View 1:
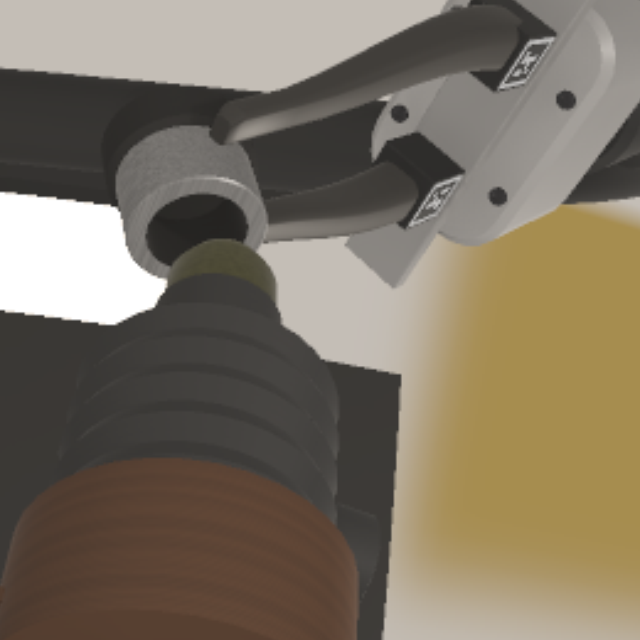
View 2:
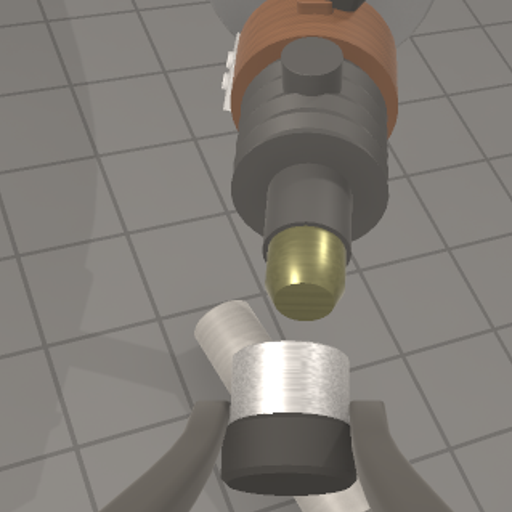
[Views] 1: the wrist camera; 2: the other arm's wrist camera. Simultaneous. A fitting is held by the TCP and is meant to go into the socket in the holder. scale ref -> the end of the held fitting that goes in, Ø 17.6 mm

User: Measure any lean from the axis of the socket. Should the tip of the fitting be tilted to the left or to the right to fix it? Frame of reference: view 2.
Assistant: The tip should be tilted to the right.

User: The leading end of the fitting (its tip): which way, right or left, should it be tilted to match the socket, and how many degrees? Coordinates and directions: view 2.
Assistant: Right, 2°

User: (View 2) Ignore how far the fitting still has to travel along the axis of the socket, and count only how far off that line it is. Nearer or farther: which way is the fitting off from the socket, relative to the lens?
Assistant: Nearer

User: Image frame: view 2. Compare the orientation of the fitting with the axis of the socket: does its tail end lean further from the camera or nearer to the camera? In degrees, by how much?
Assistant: further, 16 deg

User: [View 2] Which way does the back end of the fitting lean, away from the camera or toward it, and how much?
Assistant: Away from the camera, 16 degrees.

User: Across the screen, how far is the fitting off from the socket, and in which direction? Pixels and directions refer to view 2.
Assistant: 3 mm to the right
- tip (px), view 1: [224, 271]
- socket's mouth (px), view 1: [197, 232]
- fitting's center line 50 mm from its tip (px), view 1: [193, 498]
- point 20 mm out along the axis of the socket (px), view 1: [217, 313]
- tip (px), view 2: [304, 302]
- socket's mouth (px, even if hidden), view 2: [290, 359]
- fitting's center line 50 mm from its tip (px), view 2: [312, 145]
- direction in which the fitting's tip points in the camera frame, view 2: [-0.03, 0.83, -0.55]
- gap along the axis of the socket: 12 mm
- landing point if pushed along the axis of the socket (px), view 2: [303, 357]
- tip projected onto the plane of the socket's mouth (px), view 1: [211, 222]

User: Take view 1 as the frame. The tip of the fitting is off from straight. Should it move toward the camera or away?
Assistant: toward

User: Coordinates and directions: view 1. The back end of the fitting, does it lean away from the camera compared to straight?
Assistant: No

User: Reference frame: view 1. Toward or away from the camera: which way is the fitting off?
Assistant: Toward the camera

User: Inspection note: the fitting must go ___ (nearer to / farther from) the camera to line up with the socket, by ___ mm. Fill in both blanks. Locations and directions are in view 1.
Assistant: Farther from, 2 mm
